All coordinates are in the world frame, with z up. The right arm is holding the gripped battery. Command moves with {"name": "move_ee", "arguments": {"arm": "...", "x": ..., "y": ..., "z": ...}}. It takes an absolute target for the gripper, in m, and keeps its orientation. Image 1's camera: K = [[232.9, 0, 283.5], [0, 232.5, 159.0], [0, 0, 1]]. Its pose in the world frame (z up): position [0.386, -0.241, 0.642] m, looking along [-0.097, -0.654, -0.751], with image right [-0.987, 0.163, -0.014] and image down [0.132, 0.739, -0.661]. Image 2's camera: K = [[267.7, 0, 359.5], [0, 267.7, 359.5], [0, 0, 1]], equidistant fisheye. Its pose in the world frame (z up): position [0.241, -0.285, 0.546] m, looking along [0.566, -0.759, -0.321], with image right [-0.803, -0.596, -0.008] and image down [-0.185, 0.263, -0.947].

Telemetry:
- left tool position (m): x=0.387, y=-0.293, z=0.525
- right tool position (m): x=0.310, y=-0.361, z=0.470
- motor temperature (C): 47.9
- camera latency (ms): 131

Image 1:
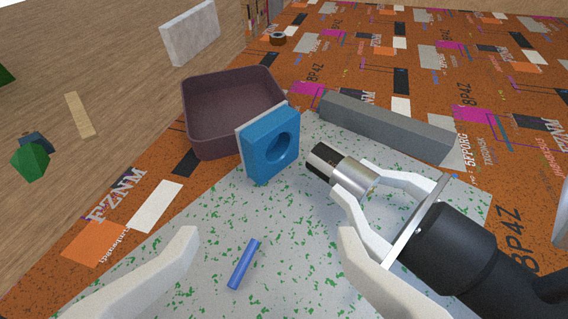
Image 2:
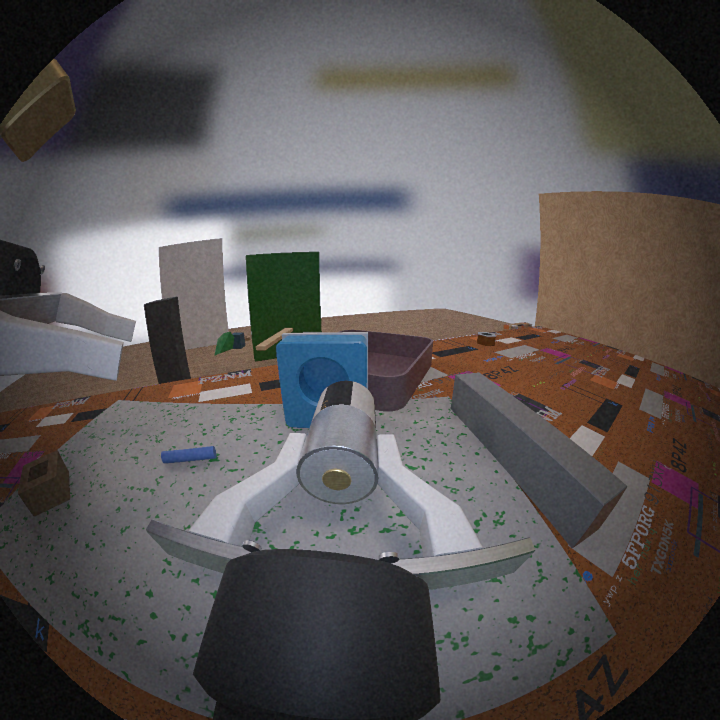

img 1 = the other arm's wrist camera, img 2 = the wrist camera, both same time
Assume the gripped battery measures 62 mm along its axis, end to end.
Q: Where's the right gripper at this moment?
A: x=0.310, y=-0.361, z=0.470

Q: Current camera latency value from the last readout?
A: 131 ms
